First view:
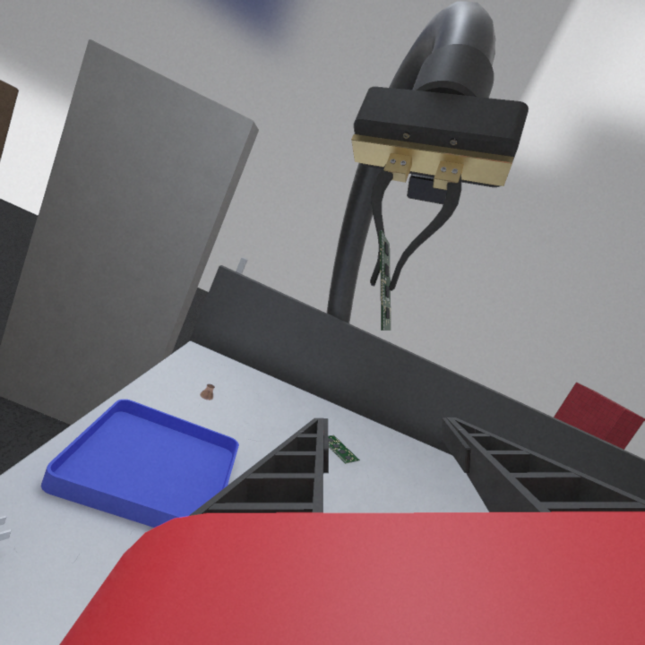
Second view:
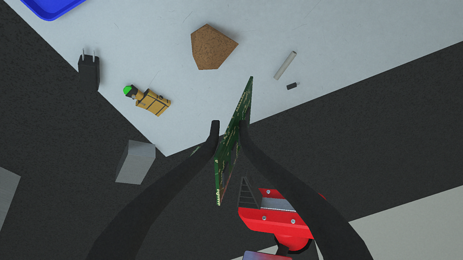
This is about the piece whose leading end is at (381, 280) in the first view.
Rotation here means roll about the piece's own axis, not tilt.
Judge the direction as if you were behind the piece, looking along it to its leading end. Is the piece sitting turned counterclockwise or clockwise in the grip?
clockwise
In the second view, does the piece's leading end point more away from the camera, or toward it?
away
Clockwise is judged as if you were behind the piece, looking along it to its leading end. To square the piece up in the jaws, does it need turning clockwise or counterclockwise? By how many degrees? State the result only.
counterclockwise, 17°
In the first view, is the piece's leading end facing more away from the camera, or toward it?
toward
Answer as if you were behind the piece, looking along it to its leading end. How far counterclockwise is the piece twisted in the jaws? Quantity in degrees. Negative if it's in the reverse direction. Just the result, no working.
-17
